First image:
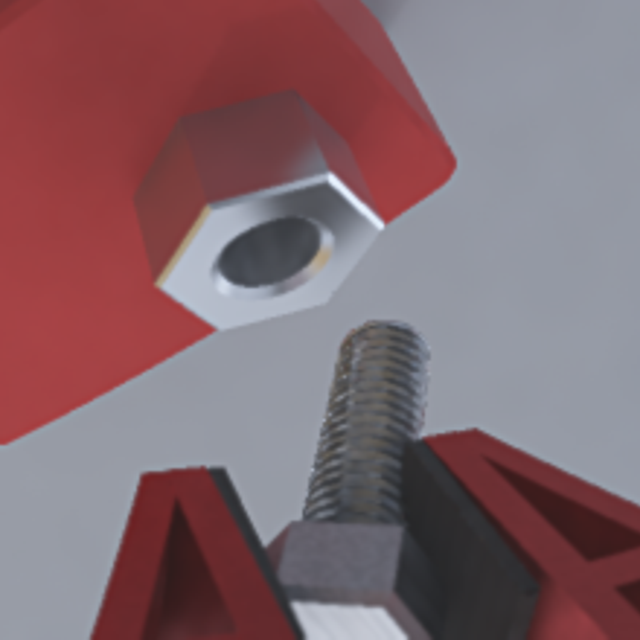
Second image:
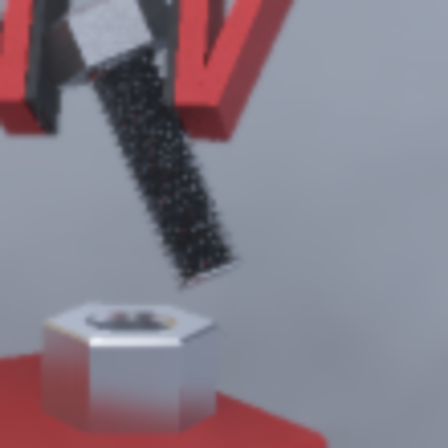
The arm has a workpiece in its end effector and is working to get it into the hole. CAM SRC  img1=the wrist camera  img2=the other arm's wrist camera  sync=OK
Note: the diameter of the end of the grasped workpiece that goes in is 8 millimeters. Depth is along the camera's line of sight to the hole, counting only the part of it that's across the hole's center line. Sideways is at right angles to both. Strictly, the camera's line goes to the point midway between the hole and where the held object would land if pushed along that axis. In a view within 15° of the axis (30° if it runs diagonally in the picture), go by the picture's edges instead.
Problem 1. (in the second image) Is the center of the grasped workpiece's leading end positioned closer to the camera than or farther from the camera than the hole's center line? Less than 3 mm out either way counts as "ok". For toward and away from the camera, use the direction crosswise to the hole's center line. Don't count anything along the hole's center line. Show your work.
The second image: leading end at [211, 277], hole at [131, 321]
The first image: leading end at [384, 353], hole at [272, 260]
Let g be the gap along the axis, d the offset away from the second image's camera, and s the offset to the right in the second image
s ≈ 8.4 mm
In the second image it looks 4.8 mm out along the axis: 0.97 g + 0.24 d = 4.8
In the first image it looks 10.9 mm out along the axis: 0.8 g - 0.58 d + 0.16 s = 10.9
Solving: g = 6.7 mm, d = -7.2 mm
Answer: Closer

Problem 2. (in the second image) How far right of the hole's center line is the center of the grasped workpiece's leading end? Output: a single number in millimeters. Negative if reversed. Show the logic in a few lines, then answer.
Leading end at [211, 277], hole at [131, 321]
Gap along the axis ≈ 6.7 mm
Pushed straight in, it lands at [208, 339]
Its miss has a component of 78.3 px right
Scale that way ≈ 9.3 px/mm
Offset = 78.3 / 9.3 = 8.4 mm
Answer: +8.4

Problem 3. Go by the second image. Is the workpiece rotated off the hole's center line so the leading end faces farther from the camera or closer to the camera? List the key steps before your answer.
If it were straight, the workpiece would be seen about 78° from end-on
It's seen about 92° from end-on
Its back end leans 92 - 78 = 14° farther from the camera, so its leading end points closer to the camera
Answer: Closer
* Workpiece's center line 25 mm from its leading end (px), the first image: [342, 585]
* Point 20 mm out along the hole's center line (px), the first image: [342, 465]
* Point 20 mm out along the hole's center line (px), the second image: [136, 140]
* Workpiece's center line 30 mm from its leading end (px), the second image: [100, 18]
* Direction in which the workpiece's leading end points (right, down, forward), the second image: [0.39, 0.92, 0.07]
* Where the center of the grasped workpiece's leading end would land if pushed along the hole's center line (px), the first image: [360, 292]

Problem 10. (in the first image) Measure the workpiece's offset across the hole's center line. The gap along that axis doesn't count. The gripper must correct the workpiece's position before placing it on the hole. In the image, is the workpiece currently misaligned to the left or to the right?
To the right

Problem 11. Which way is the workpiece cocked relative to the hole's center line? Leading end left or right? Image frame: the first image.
Right

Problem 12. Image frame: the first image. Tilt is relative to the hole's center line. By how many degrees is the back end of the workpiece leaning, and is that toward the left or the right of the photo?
19°, toward the left.
